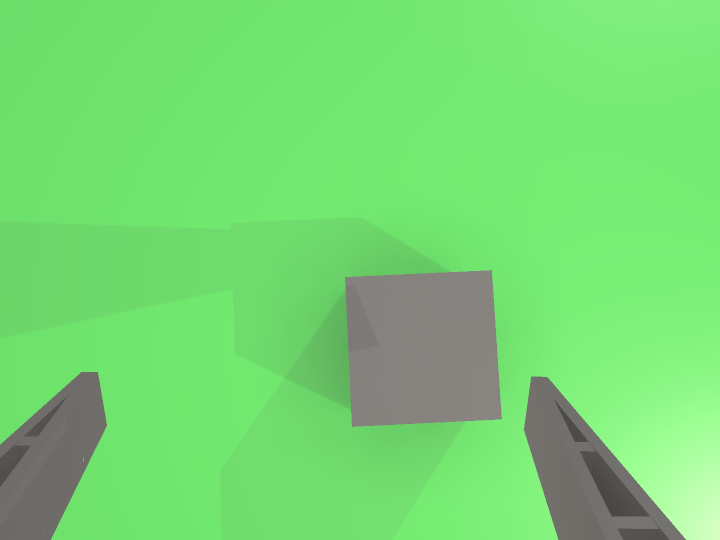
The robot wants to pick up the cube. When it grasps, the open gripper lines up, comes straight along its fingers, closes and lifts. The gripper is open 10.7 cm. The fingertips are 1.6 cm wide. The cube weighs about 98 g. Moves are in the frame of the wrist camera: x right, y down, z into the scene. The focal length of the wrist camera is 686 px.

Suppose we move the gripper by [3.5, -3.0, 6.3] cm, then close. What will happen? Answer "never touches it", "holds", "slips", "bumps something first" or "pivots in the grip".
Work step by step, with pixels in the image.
Open fingertips: [273, 276] and [583, 279]
Their height above the table: 3.4 cm
Way in: clear.
The fingers overlap it by 2.1 cm from their tips.
Width at the pads: 4.7 cm
Once gripped, the pads press on it head-on.
Weight: about 98 g
Center of mass: [416, 346]
The pads can hold that.
Answer: holds

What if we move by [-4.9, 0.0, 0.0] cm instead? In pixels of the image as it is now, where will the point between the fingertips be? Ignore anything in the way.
[120, 401]

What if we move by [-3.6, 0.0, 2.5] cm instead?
[196, 384]

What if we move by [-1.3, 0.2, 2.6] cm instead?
[277, 391]

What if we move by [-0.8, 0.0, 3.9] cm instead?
[296, 377]

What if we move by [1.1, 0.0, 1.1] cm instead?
[357, 393]

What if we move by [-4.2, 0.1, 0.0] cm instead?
[150, 404]

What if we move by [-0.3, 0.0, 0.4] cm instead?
[302, 398]
